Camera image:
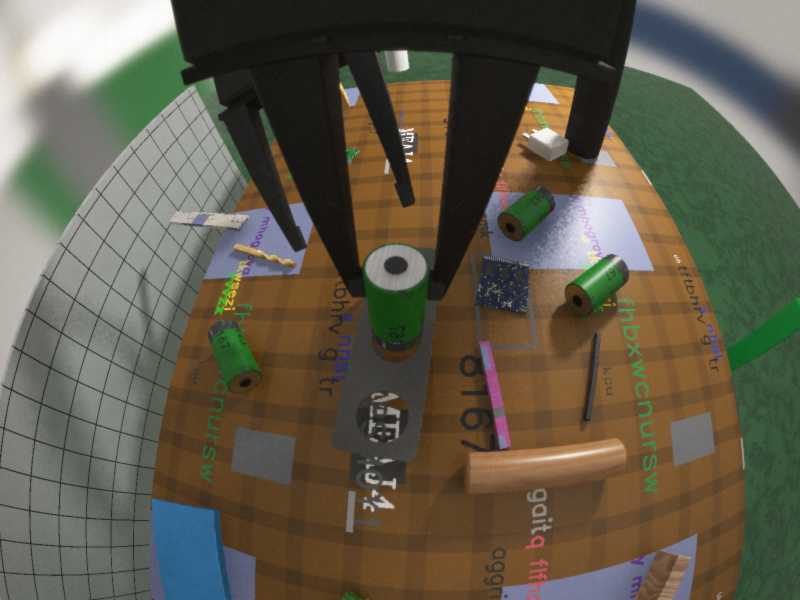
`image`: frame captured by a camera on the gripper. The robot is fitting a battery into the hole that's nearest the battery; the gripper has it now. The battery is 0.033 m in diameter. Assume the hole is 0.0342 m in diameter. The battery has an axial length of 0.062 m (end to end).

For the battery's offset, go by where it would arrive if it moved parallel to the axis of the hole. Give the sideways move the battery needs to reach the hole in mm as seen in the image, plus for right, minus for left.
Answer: -3 mm

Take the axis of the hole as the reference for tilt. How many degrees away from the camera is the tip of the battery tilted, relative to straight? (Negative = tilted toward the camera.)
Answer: -3.5°

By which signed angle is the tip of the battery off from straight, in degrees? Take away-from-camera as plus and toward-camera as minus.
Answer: -3.5°

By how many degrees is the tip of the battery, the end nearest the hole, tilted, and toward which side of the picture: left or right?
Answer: 7.8° to the left
